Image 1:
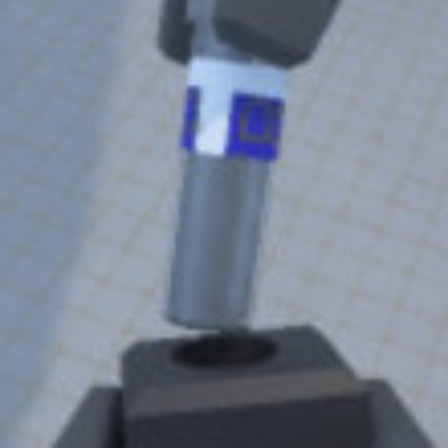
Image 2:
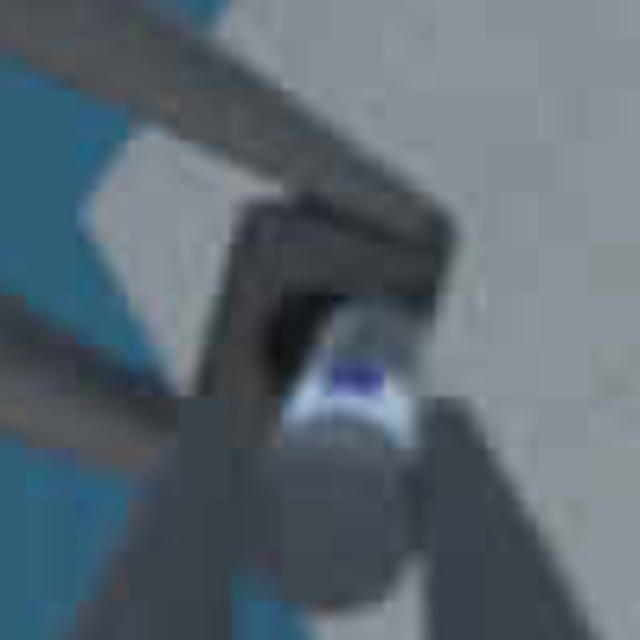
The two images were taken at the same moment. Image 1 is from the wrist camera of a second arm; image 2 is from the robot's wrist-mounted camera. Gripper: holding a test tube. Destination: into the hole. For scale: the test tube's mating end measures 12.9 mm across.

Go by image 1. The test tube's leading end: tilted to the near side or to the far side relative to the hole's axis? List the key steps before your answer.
If it were straight, the test tube would be seen about 74° from end-on
It's seen about 78° from end-on
Its back end leans 78 - 74 = 4° to the far side, so its leading end points to the near side
=> near side
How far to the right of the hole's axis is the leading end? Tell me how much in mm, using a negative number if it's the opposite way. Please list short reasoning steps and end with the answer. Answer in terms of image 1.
Leading end at [206, 322], hole at [224, 351]
Gap along the axis ≈ 2.2 mm
Pushed straight in, it lands at [207, 338]
Its miss has a component of 16.6 px left
Scale that way ≈ 7.52 px/mm
Offset = 16.6 / 7.52 = 2.2 mm
=> -2.2
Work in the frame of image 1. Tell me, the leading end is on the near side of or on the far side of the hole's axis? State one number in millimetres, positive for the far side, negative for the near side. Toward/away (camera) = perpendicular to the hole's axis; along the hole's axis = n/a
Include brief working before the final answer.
Leading end at [206, 322], hole at [224, 351]
Gap along the axis ≈ 2.2 mm
Pushed straight in, it lands at [207, 338]
Its miss has a component of 14.4 px to the far side
Scale that way ≈ 2.24 px/mm
Offset = 14.4 / 2.24 = 6.4 mm
=> 6.4
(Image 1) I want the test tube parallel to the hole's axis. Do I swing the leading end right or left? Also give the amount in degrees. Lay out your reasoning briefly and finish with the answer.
Leading end at [206, 322]
30 mm back along its center line: [235, 100]
If it were straight, that would be at [191, 98]
The difference has a component of 44.8 px right
At about 7.71 px/mm, that's 44.8 / 7.71 = 5.8 mm
Its back end leans asin(5.8 / 30) = 11° that way, so its leading end points left
=> right, 11°
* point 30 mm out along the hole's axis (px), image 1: [209, 118]
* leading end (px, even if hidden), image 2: [376, 354]
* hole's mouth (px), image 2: [318, 348]
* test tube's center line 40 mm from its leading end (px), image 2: [332, 500]
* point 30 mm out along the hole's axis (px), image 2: [279, 384]
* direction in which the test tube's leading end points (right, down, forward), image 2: [0.11, -0.24, 0.96]
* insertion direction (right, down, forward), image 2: [0.10, -0.04, 0.99]
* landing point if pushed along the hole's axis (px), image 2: [378, 352]
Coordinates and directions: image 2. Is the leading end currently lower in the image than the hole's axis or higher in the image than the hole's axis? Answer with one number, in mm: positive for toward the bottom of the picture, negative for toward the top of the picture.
0.3
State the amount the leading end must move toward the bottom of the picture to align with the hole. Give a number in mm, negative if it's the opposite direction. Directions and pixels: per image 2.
-0.3
